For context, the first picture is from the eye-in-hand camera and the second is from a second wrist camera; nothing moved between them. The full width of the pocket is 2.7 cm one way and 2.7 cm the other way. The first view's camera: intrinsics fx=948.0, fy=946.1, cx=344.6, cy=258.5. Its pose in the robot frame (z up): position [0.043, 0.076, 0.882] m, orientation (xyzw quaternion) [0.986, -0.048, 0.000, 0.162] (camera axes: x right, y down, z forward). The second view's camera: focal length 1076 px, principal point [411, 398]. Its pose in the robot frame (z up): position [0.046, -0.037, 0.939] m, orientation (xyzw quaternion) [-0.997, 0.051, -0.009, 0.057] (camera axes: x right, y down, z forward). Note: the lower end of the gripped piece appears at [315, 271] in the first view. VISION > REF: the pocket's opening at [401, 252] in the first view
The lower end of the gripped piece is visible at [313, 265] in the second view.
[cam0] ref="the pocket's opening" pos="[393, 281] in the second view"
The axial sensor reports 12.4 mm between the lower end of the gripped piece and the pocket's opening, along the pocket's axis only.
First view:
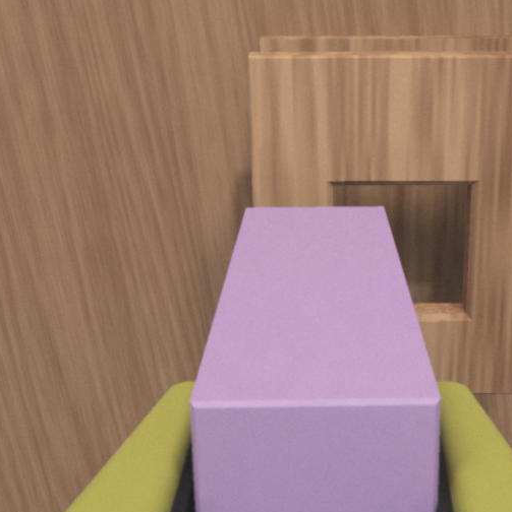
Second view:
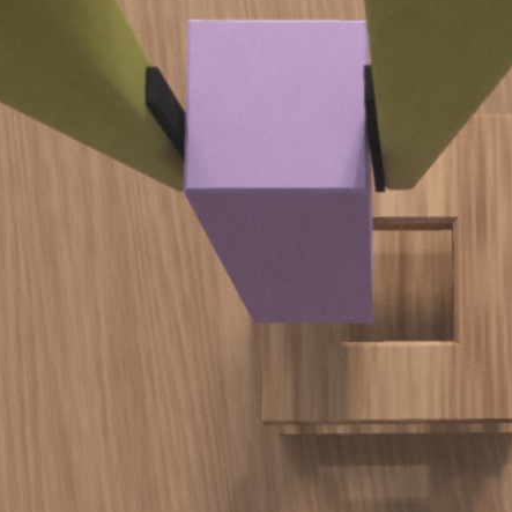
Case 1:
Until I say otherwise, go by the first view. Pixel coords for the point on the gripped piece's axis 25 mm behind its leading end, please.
[316, 318]
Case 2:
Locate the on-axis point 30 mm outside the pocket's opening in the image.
[414, 309]
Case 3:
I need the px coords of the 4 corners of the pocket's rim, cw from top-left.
[333, 187], [472, 186], [466, 315], [333, 316]
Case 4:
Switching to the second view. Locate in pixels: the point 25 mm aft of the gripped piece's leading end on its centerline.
[305, 230]
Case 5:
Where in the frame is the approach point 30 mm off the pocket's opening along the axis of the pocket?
[393, 246]
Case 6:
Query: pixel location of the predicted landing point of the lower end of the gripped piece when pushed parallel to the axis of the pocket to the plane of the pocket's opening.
[318, 279]
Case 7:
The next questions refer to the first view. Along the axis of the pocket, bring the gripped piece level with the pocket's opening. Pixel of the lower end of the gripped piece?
[316, 250]
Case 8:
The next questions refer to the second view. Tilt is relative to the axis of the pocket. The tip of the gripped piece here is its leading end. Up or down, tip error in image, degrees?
Down 2°
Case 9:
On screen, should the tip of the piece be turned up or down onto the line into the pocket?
up
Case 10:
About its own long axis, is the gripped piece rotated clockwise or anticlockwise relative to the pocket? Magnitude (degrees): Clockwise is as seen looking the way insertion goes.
0 deg
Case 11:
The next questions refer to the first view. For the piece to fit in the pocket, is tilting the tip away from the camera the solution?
No
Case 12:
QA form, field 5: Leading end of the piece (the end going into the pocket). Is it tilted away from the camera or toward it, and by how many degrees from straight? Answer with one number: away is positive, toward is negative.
2°
